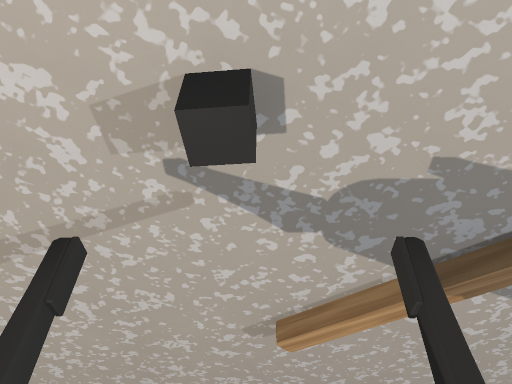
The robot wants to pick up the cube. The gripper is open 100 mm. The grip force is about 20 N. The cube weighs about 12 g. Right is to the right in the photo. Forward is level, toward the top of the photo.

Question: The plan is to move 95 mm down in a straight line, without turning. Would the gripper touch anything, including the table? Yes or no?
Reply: Yes
